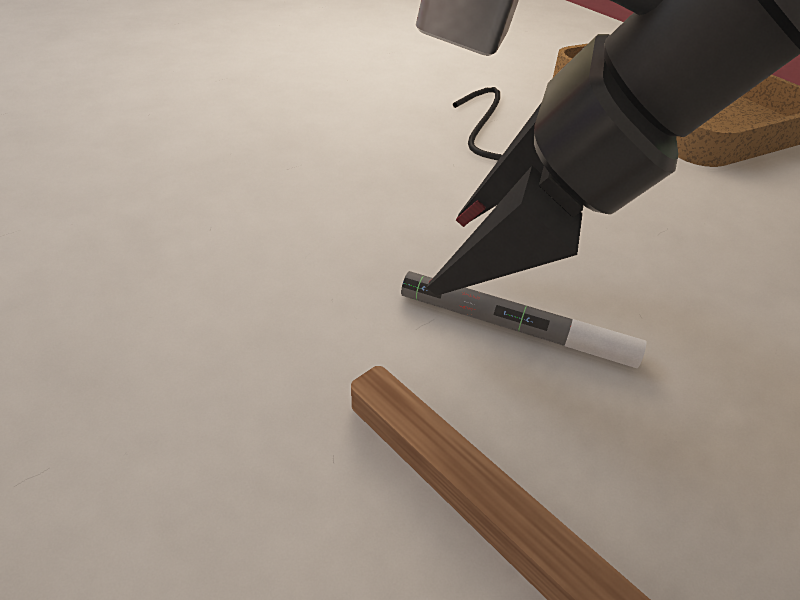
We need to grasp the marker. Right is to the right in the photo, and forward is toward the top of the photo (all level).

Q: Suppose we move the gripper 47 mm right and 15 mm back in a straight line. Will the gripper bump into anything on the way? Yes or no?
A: No
